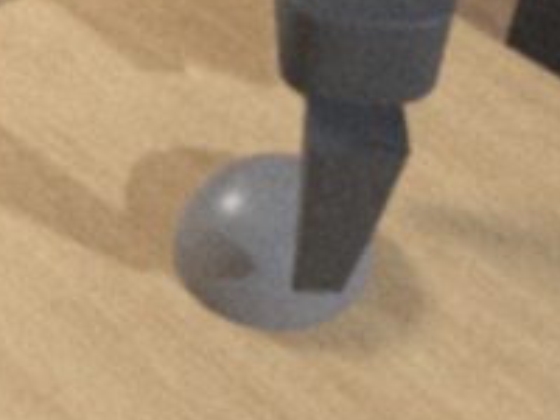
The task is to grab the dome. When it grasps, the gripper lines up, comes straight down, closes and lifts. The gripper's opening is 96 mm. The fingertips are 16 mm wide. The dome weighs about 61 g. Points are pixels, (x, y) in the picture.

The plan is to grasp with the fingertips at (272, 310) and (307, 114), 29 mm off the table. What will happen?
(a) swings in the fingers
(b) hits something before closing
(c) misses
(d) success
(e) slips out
e
